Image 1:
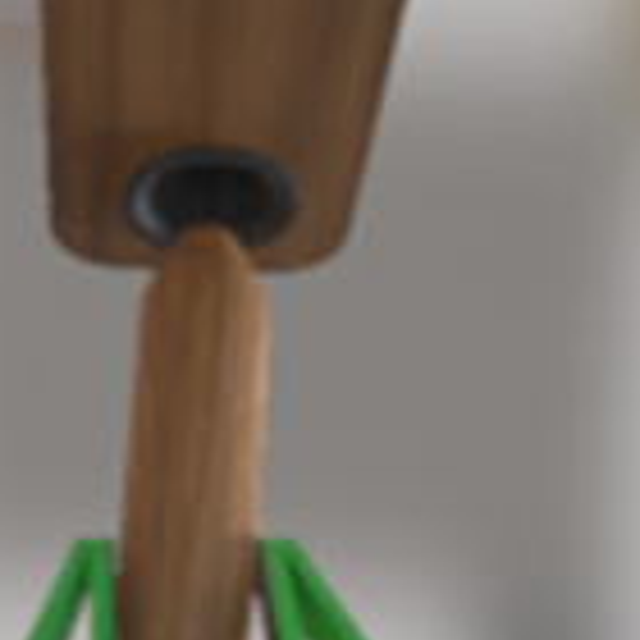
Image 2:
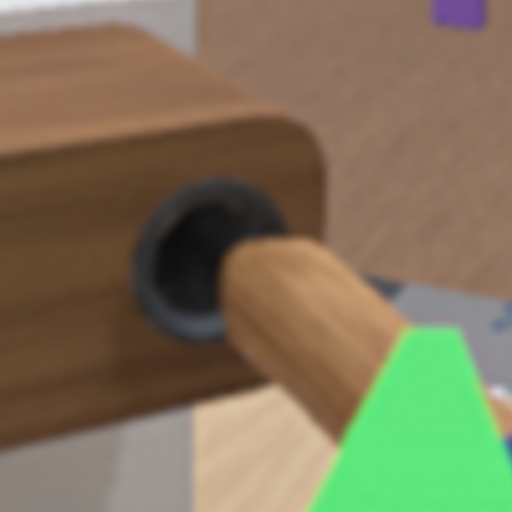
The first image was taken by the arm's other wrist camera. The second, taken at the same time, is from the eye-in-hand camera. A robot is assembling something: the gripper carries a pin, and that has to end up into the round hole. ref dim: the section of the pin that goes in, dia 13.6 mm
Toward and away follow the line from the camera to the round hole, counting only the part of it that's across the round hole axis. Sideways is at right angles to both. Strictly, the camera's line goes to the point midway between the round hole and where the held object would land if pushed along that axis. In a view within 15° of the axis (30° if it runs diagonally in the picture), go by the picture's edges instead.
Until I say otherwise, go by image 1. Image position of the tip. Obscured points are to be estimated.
[208, 242]

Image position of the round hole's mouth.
[210, 207]

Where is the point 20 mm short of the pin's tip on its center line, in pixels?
[197, 401]

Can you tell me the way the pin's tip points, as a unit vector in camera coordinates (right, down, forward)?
[0.09, -0.89, 0.45]

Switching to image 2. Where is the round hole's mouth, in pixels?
[214, 264]

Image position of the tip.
[249, 268]

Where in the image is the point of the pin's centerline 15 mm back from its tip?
[313, 328]

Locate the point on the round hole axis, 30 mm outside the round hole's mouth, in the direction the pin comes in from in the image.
[359, 376]

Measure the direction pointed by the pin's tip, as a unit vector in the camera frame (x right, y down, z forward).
[-0.50, -0.44, 0.74]

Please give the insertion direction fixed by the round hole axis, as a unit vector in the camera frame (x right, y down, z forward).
[-0.54, -0.39, 0.74]

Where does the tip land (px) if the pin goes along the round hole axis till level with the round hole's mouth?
[238, 260]

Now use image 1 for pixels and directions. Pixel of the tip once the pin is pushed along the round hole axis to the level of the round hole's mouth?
[208, 223]

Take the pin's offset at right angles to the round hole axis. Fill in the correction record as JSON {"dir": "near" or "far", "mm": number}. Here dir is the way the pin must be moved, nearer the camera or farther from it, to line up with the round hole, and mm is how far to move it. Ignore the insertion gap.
{"dir": "near", "mm": 2.9}

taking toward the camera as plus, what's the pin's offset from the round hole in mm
-2.9 mm

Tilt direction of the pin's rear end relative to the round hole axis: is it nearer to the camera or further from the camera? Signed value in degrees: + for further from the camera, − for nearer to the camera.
-3

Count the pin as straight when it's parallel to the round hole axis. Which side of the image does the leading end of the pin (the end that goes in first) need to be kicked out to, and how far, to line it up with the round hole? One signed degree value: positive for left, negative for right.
2°

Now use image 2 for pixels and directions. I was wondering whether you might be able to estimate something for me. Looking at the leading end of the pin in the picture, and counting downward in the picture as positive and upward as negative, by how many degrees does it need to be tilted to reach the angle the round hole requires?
+4°

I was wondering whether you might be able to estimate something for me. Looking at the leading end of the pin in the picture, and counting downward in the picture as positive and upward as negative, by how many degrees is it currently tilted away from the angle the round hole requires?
-4°
